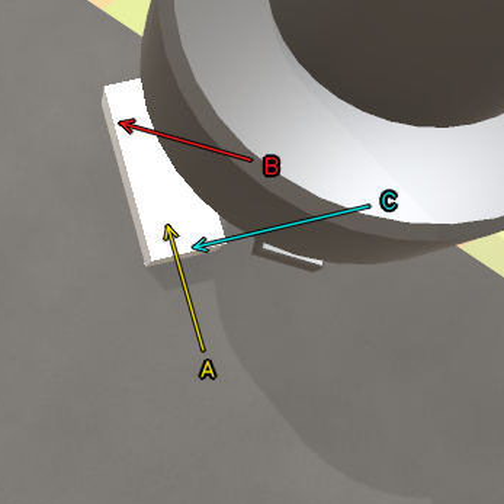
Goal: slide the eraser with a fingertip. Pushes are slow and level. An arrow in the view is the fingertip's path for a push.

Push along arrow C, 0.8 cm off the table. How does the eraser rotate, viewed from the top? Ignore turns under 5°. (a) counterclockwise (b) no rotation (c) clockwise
c
